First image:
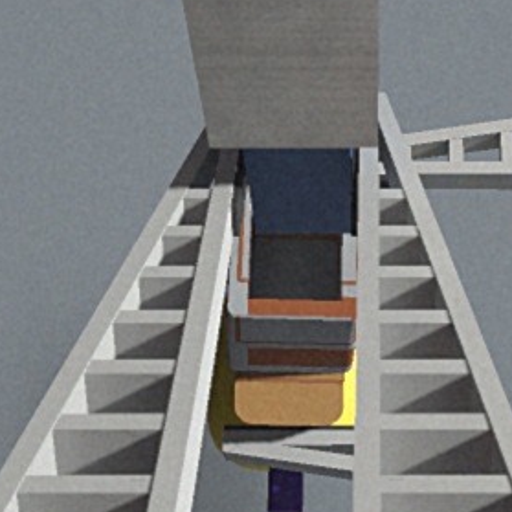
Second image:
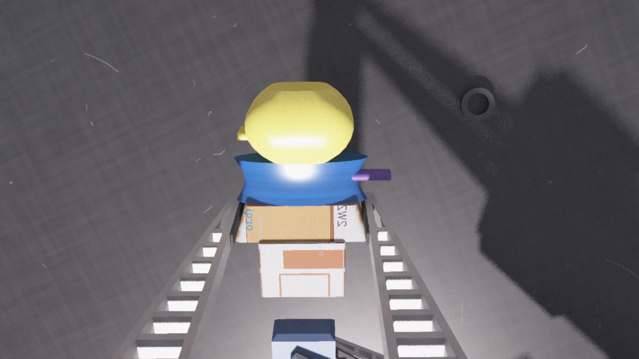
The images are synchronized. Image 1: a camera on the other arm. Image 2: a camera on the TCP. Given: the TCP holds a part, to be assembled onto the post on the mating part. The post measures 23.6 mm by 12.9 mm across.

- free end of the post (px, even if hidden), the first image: (306, 161)
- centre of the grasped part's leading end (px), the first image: (296, 222)
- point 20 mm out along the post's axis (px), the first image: (312, 226)
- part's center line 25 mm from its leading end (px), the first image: (292, 291)
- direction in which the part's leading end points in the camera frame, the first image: [0.07, -0.50, -0.86]
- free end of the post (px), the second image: (303, 326)
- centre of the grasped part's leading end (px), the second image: (304, 283)
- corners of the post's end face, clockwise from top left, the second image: (278, 318), (329, 318), (329, 333), (277, 333)
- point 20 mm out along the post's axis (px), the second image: (302, 281)
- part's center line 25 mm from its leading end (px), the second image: (302, 221)
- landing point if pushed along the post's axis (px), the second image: (305, 322)
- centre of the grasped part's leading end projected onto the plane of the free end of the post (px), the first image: (290, 165)
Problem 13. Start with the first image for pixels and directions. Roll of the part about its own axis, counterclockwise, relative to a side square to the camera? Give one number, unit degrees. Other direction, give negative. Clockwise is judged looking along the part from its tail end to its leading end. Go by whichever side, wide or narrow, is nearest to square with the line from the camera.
-1
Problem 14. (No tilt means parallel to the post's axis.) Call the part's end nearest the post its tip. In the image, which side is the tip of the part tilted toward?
Right
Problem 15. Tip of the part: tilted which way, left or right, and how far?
4° to the right
